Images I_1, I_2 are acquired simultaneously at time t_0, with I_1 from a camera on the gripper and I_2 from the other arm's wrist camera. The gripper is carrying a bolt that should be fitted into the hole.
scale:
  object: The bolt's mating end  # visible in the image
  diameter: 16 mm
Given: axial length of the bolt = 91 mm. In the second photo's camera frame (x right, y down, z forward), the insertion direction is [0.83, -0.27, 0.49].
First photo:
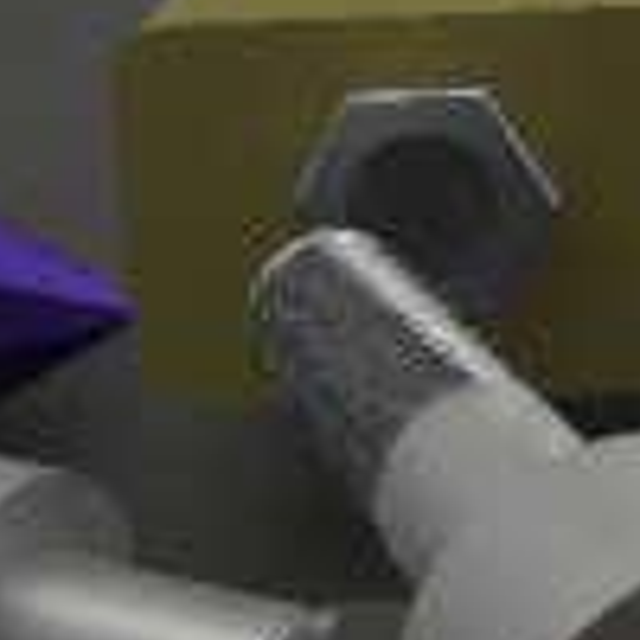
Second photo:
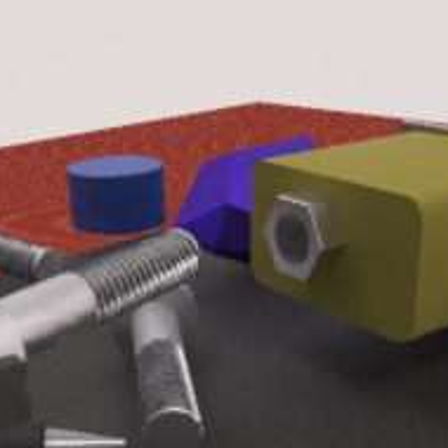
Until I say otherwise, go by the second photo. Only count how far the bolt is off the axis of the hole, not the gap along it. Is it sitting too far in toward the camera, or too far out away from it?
Too far out away from it
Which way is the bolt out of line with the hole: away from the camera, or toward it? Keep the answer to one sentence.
It is out of line away from the camera.
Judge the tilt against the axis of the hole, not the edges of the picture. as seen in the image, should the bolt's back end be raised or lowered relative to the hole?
it should be raised.
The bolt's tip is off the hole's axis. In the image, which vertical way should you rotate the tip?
Down
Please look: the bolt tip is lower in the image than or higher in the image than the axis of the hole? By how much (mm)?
3.4 mm higher
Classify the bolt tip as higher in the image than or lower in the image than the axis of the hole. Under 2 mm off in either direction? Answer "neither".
Higher
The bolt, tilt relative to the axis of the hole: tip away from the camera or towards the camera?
Away
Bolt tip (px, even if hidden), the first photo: [330, 312]
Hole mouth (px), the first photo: [422, 208]
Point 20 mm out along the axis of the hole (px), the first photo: [405, 268]
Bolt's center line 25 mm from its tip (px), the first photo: [405, 402]
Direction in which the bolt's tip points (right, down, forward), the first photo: [-0.29, -0.17, 0.94]
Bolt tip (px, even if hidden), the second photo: [180, 254]
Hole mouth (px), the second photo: [291, 239]
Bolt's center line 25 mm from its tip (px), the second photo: [125, 279]
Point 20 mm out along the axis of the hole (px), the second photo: [239, 252]
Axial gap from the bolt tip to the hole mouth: 37.2 mm
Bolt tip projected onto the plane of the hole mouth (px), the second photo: [280, 230]
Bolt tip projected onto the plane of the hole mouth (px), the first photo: [371, 195]
